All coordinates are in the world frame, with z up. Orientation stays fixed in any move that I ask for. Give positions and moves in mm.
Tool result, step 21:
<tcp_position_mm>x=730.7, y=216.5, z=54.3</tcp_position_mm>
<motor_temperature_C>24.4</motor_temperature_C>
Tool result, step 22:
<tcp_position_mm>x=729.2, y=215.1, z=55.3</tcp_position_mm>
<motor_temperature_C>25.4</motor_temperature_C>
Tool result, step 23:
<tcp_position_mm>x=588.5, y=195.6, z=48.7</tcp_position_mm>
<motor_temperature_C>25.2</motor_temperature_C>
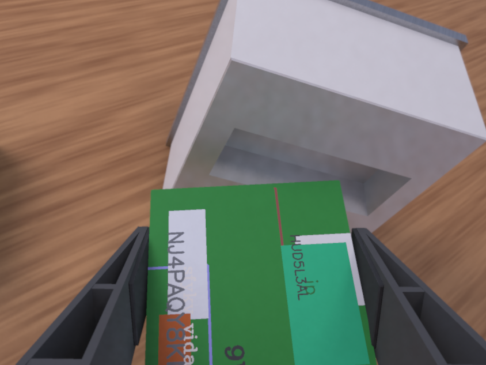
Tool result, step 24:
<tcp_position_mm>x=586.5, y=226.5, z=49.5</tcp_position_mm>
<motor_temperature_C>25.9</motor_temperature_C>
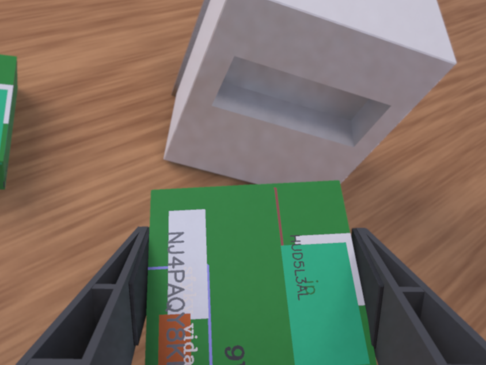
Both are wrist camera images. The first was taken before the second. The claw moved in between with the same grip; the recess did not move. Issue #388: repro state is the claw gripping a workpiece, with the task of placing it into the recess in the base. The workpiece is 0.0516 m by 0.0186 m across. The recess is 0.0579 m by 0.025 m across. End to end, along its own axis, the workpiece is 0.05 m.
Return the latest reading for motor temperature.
25.9 C
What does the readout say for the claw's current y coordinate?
226.5 mm
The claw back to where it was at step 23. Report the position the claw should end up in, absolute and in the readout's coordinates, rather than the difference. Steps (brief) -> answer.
Now at x=586.5, y=226.5, z=49.5
Move by x=2.0, y=-30.9, z=-0.8
x: 586.5 + 2.0 = 588.5
y: 226.5 - 30.9 = 195.6
z: 49.5 - 0.8 = 48.7
Answer: x=588.5, y=195.6, z=48.7
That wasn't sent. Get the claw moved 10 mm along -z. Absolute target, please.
x=586.5, y=226.5, z=39.5
